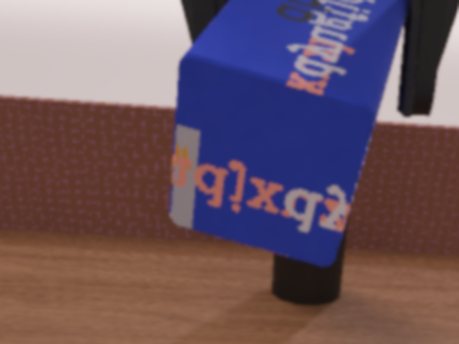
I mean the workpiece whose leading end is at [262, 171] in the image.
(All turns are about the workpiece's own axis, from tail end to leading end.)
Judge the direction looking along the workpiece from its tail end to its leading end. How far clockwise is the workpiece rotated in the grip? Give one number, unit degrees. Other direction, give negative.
-10.1

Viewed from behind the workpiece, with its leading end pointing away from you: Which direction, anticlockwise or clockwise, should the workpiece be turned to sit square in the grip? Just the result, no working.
clockwise

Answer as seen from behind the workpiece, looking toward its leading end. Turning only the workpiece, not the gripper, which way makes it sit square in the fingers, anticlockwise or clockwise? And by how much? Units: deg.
10.1 degrees clockwise
